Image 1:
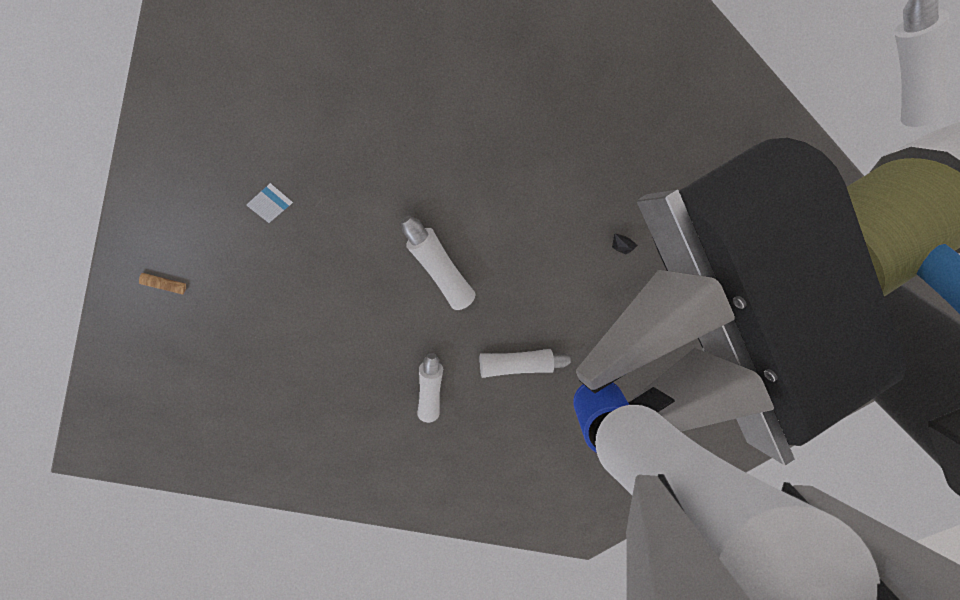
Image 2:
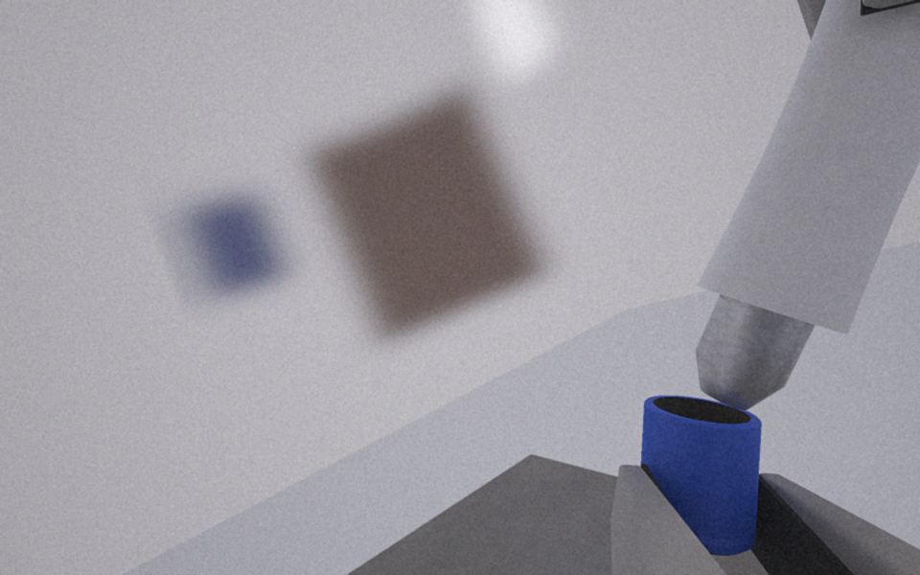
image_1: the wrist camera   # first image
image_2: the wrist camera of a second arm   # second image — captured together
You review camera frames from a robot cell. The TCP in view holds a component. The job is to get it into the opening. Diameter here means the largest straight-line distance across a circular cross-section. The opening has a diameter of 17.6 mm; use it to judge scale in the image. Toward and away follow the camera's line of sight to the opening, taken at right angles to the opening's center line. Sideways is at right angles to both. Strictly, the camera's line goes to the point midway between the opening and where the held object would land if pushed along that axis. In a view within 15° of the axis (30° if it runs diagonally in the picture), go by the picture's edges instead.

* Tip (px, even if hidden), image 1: (616, 427)
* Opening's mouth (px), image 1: (612, 432)
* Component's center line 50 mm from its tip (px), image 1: (675, 480)
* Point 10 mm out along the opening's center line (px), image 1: (619, 448)
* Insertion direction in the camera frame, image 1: [0.05, -0.27, 0.96]
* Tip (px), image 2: (723, 398)
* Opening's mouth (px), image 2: (699, 409)
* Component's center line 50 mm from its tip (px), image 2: (838, 150)
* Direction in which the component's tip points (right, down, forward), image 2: [-0.29, 0.94, 0.18]
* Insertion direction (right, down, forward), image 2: [-0.05, 1.00, 0.01]
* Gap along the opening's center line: 3.1 mm
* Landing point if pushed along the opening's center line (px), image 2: (722, 413)
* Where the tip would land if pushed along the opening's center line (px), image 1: (614, 422)

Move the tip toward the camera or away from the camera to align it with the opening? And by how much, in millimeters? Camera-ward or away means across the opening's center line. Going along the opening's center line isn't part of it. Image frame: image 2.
Away, 0.3 mm

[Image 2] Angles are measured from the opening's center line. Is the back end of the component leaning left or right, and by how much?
Right, 18°

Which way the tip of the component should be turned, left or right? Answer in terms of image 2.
It should be turned to the right.

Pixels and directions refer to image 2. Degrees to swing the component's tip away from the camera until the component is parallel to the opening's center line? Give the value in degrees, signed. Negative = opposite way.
-1

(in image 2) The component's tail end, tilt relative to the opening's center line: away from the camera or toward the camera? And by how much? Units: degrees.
Toward, 1°

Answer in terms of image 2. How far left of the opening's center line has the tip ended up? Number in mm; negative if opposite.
-4.0

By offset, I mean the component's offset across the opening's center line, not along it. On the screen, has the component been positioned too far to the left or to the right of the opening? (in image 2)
It has been positioned too far to the right.
